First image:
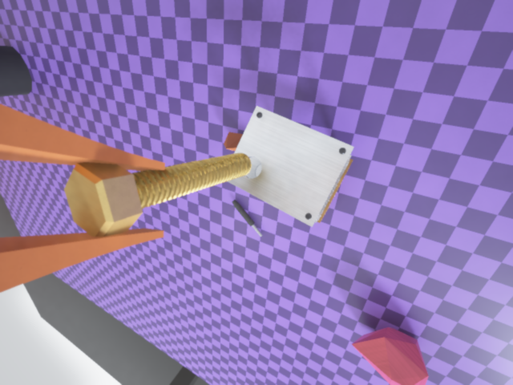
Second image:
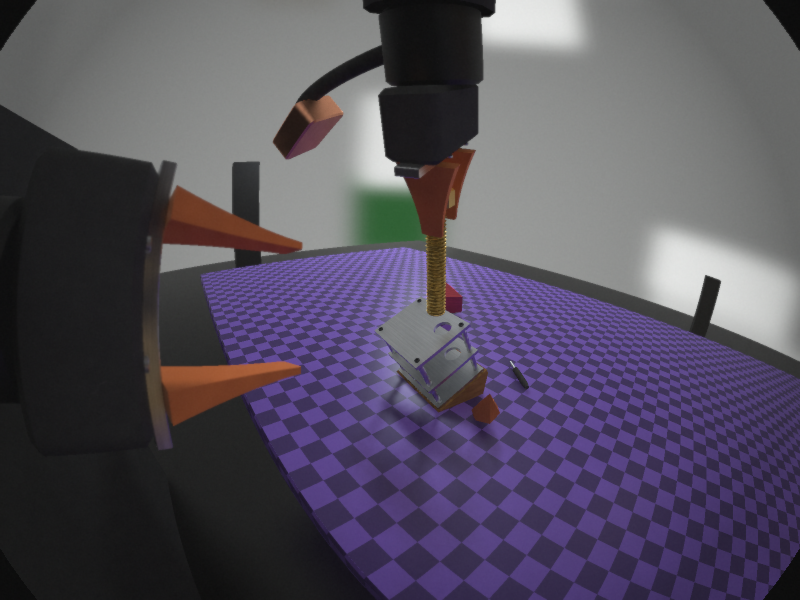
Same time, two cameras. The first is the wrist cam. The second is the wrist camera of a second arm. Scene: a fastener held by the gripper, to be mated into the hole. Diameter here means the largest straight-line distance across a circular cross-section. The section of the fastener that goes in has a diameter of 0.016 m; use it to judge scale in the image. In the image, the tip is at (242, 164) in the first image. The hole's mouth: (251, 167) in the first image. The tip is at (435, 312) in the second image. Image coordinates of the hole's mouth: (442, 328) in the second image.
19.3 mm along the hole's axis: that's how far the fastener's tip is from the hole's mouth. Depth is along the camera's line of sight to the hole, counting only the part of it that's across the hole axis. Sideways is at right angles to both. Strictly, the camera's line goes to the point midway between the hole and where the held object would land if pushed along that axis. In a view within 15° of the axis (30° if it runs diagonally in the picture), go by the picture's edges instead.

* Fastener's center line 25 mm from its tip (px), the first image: (219, 169)
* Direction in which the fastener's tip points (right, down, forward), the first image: [0.49, -0.23, 0.84]
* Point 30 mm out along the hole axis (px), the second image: (431, 302)
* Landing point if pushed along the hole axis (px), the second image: (442, 328)
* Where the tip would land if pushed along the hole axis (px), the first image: (251, 167)
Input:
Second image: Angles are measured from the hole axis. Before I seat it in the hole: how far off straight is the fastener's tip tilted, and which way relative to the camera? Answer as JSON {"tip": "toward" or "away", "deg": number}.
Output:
{"tip": "toward", "deg": 4}
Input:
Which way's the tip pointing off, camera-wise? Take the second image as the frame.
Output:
Toward the camera.
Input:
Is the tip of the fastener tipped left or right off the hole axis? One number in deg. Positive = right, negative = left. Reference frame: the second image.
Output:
-19
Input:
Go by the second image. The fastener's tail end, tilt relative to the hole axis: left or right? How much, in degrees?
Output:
19 degrees right
